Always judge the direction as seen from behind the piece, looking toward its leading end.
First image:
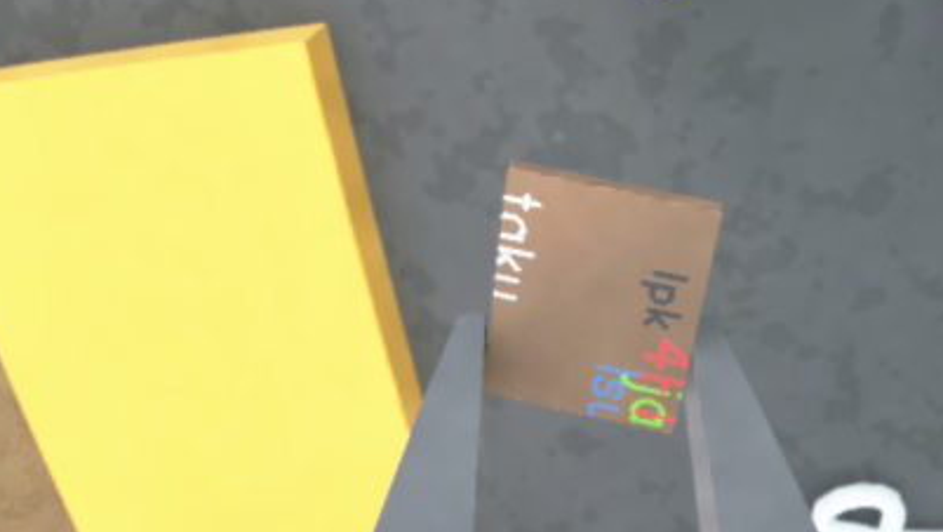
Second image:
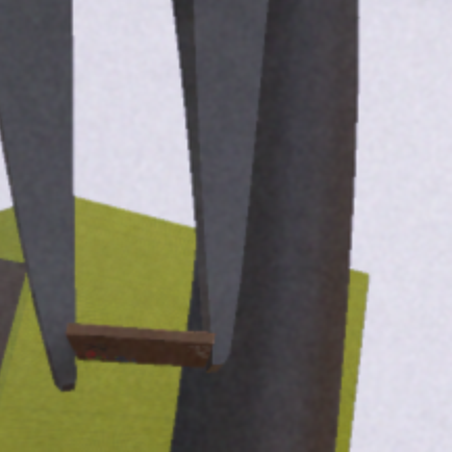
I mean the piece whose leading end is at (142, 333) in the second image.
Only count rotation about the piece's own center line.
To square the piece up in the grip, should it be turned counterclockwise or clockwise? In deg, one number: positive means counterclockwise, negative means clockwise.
-12

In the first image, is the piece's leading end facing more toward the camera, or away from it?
toward

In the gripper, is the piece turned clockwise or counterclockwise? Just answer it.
counterclockwise
